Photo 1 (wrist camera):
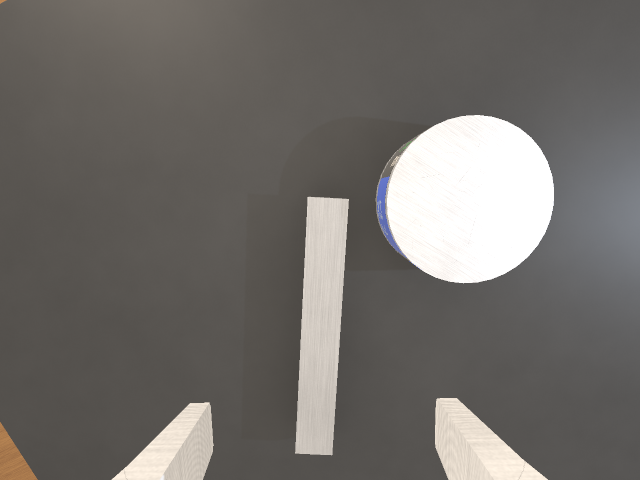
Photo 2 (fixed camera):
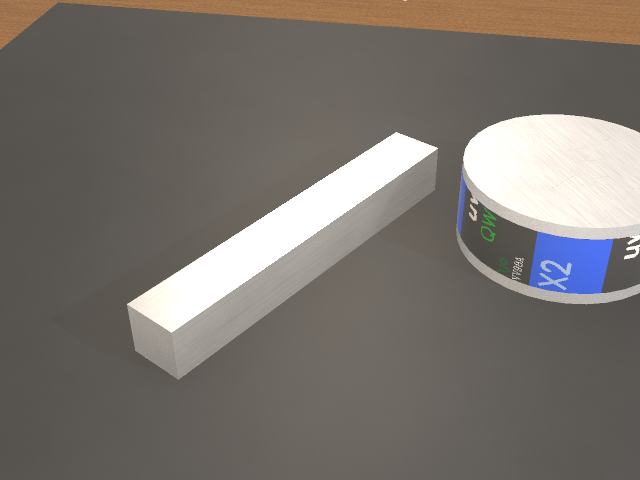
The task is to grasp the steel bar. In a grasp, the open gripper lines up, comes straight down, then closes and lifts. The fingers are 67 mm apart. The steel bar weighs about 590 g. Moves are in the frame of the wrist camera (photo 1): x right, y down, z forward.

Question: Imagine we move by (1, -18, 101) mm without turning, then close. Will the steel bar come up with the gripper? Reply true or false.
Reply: true

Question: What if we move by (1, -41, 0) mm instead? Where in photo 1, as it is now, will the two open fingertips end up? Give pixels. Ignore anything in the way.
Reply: (215, 287) and (439, 283)

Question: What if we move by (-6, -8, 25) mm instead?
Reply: (218, 367) and (397, 364)
